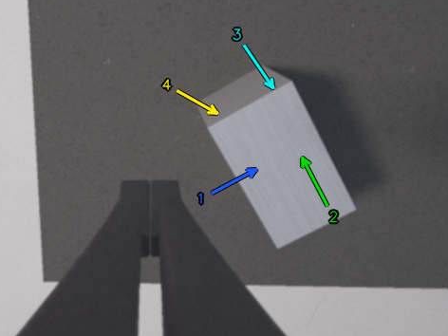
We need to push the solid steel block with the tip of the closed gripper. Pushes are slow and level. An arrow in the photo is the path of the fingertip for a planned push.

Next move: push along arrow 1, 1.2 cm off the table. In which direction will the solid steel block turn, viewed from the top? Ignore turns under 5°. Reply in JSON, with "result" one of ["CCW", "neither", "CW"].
{"result": "CCW"}

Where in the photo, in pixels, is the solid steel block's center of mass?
(269, 152)

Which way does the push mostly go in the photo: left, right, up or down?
right
